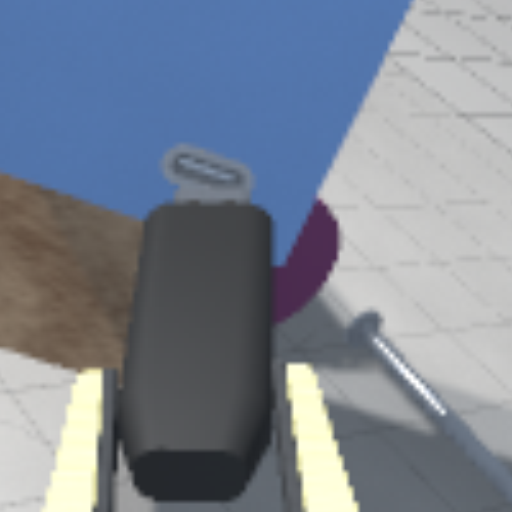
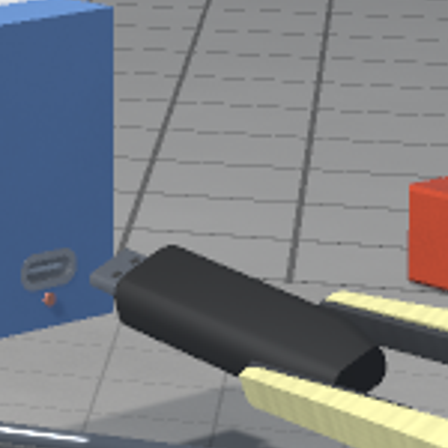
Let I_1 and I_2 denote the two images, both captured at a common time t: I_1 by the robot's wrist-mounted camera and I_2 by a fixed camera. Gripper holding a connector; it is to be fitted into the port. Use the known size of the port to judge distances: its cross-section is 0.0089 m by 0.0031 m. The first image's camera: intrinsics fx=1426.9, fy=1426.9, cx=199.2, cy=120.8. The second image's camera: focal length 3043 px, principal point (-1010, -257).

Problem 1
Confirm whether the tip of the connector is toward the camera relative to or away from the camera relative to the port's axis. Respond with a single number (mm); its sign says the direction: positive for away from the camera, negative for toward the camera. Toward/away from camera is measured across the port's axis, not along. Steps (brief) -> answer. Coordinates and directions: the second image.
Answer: The second image: tip at (109, 266), port at (48, 269)
The first image: tip at (212, 195), port at (207, 173)
Let g be the gap along the axis, d the offset away from the second image's camera, and s the offset downward in the second image
s ≈ -2.6 mm
In the second image it looks 7.6 mm out along the axis: 0.76 g + 0.66 d = 7.6
In the first image it looks 0.4 mm across the axis (right is positive): 0.7 d - 0.71 s = 0.4
Solving: g = 11.8 mm, d = -2.1 mm
Answer: -2.1
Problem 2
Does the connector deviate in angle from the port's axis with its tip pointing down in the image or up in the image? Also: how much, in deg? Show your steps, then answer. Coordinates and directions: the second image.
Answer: Tip at (109, 266)
30 mm back along its center line: (283, 343)
If it were straight, that would be at (290, 316)
The difference has a component of 28.1 px down in the image
At about 7.63 px/mm, that's 28.1 / 7.63 = 3.7 mm
Its tail end leans asin(3.7 / 30) = 7° that way, so its tip points up in the image
Answer: Up, 7 degrees
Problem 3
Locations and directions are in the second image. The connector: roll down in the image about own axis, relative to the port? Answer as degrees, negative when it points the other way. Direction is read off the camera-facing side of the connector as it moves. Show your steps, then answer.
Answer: Across its tip, its midline runs from (88, 281) to (130, 252)
Matched to the port, that would run from (87, 271) to (130, 262)
So it's rolled about 24° down in the image
Answer: 24
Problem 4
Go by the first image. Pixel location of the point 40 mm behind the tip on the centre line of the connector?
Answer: (190, 458)
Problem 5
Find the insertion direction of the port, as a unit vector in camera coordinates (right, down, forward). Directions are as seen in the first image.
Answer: [-0.02, -0.42, 0.91]
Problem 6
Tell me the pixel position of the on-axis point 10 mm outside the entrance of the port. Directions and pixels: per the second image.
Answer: (103, 285)
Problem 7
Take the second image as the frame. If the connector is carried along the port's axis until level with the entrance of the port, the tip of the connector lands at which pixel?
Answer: (43, 248)
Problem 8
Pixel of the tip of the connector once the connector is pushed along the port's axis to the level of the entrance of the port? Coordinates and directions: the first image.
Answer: (209, 147)
